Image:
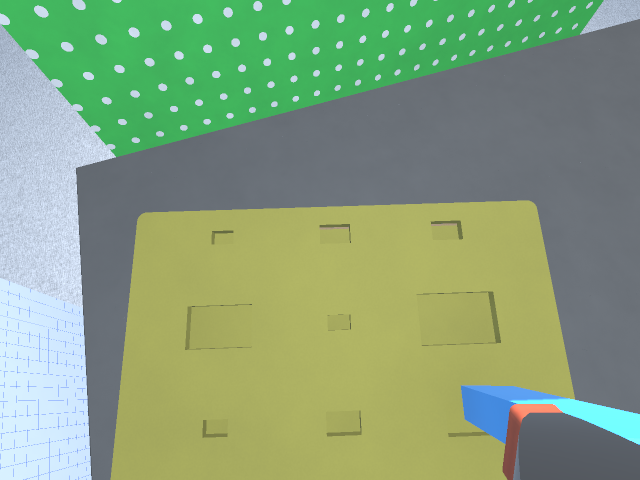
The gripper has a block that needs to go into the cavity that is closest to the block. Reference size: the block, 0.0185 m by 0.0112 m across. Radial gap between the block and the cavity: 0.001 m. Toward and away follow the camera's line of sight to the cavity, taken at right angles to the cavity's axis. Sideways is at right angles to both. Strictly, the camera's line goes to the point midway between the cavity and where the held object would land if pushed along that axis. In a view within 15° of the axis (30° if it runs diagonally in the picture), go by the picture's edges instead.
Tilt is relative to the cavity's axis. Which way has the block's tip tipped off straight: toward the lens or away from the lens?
Away from the lens, by 7°.
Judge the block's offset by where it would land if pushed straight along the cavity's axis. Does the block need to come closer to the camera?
No.
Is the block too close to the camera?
Yes.
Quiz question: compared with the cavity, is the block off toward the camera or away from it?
Toward it
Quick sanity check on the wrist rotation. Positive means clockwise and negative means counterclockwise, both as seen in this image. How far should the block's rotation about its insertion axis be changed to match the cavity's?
-2°
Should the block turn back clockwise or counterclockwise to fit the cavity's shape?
counterclockwise
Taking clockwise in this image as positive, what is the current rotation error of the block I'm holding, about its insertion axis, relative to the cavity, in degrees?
+2°
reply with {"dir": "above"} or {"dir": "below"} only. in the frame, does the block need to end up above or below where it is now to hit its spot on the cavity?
{"dir": "below"}
